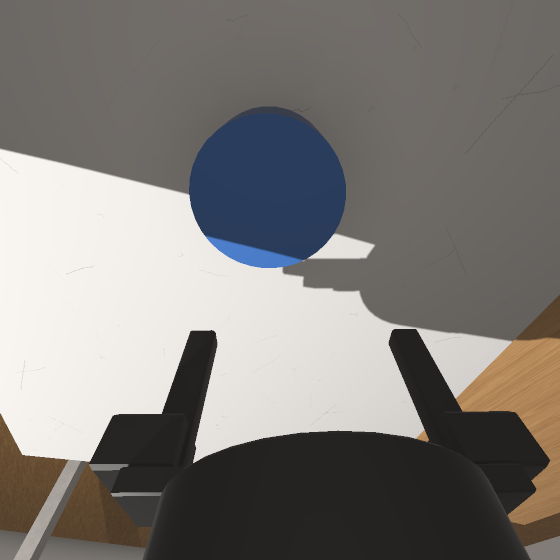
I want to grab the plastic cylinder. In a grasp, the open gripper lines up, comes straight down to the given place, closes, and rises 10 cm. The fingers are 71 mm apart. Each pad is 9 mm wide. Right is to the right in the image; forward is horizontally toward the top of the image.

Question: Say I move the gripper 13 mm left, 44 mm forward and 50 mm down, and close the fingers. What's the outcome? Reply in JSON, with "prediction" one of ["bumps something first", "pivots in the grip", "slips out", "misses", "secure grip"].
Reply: {"prediction": "secure grip"}

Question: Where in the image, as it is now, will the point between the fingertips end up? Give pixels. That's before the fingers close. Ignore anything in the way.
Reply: [271, 190]

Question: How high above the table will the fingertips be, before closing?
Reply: 13 mm
